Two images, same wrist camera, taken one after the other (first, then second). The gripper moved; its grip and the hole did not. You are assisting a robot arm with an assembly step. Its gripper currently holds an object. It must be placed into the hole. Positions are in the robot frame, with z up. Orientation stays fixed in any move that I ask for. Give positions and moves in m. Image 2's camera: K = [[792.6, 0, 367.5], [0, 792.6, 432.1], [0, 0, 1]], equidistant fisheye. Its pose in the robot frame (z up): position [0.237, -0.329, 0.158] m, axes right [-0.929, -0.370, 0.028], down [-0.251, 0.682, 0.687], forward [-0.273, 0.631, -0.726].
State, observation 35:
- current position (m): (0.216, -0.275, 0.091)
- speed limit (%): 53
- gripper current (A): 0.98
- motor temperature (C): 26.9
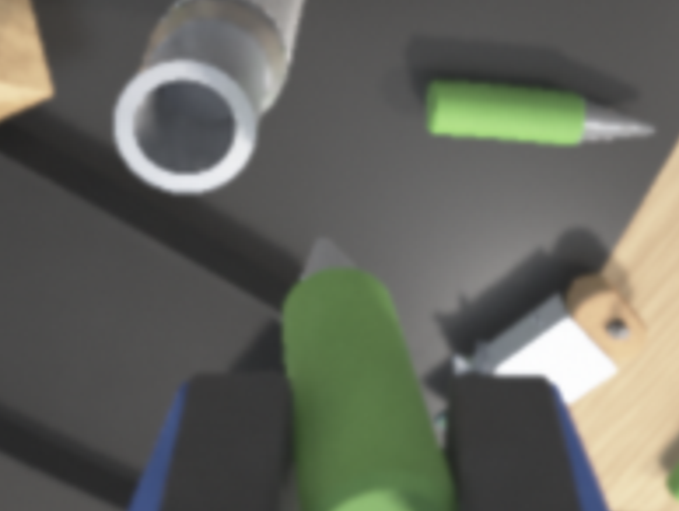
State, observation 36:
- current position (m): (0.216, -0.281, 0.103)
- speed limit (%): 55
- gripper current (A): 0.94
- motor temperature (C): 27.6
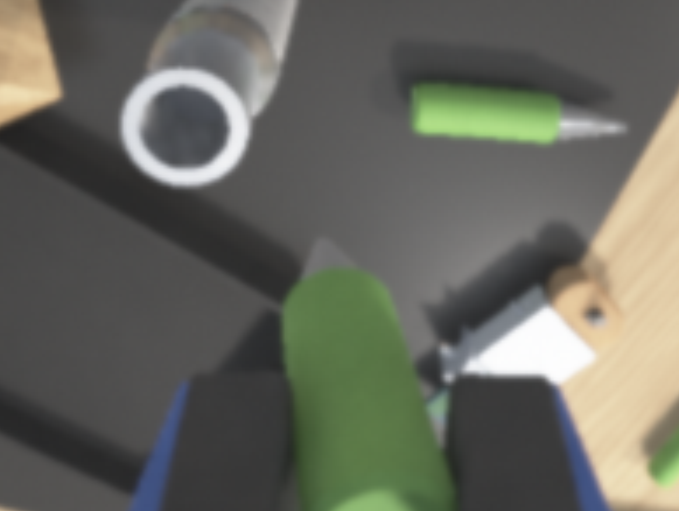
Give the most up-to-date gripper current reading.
0.94 A
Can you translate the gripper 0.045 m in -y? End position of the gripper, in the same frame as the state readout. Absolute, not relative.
(0.216, -0.326, 0.103)
